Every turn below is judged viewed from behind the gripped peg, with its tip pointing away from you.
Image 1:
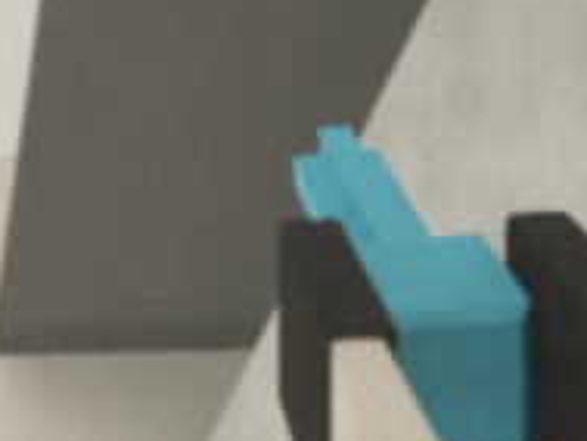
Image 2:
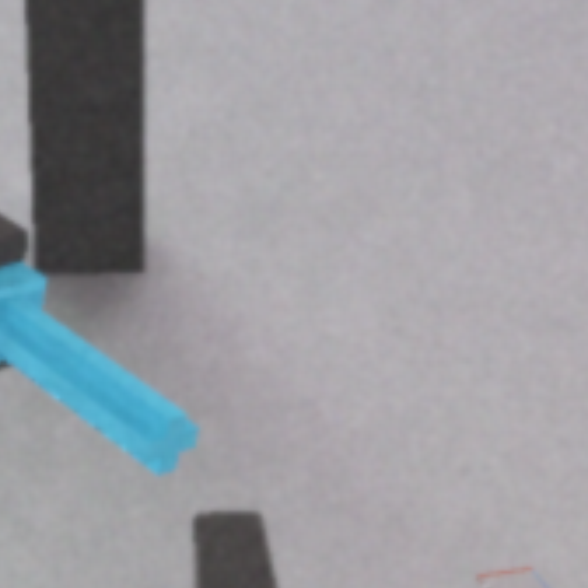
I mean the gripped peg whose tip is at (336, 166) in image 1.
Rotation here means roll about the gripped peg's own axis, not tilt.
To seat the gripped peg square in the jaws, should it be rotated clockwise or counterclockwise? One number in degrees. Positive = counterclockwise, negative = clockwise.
-3

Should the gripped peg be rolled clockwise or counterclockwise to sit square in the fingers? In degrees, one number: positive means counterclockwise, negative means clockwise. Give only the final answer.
-3
